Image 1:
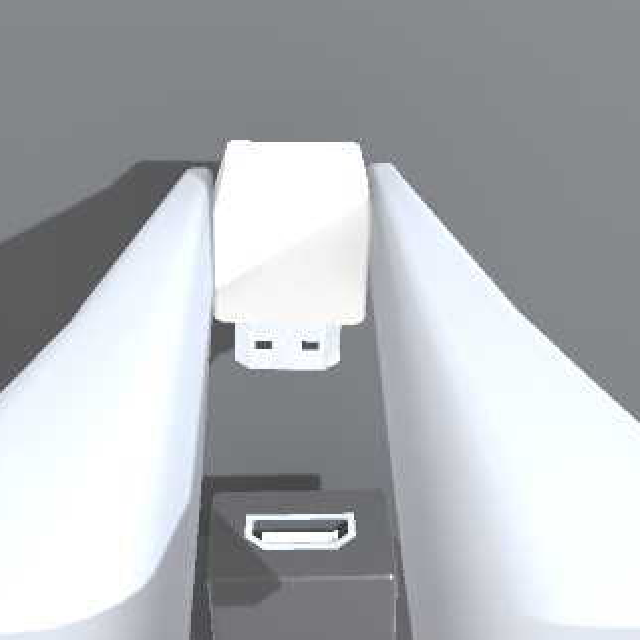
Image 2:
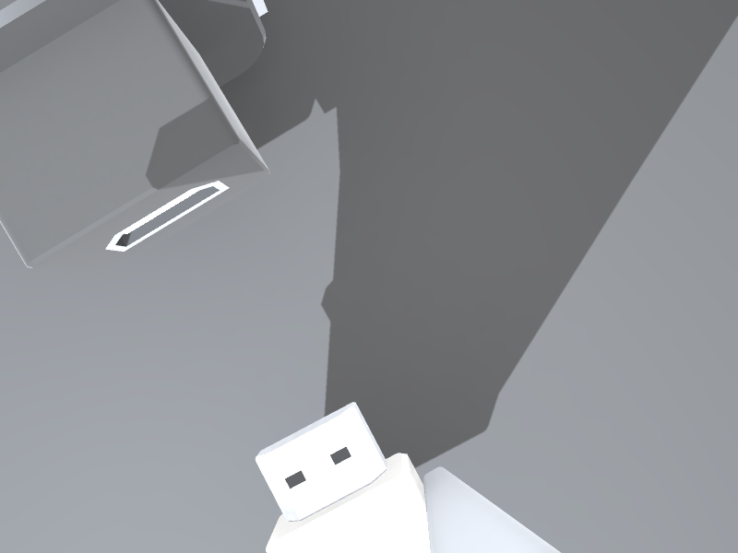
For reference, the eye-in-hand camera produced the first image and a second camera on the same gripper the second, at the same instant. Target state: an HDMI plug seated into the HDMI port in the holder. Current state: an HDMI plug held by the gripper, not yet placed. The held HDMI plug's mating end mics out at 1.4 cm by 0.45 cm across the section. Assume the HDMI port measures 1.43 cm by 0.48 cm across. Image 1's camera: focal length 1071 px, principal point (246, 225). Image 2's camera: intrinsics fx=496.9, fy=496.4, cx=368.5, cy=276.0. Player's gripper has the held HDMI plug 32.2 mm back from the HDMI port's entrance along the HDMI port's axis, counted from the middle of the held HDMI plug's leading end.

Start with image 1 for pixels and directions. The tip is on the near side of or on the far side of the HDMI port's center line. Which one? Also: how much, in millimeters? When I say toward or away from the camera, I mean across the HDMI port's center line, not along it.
0.0 mm
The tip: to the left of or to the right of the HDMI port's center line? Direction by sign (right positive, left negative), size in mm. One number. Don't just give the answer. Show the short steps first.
Tip at (286, 360), HDMI port at (300, 531)
Gap along the axis ≈ 32.2 mm
Pushed straight in, it lands at (292, 532)
Its miss has a component of 7.6 px left
Scale that way ≈ 6.64 px/mm
Offset = 7.6 / 6.64 = 1.1 mm
Final answer: -1.1
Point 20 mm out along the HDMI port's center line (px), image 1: (297, 429)
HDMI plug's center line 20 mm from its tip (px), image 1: (290, 234)
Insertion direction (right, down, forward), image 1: [0.05, 0.87, 0.50]
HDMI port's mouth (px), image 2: (165, 215)
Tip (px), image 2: (304, 430)
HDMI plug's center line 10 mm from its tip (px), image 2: (341, 502)
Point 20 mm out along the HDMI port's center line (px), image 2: (246, 351)
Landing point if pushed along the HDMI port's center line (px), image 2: (173, 211)
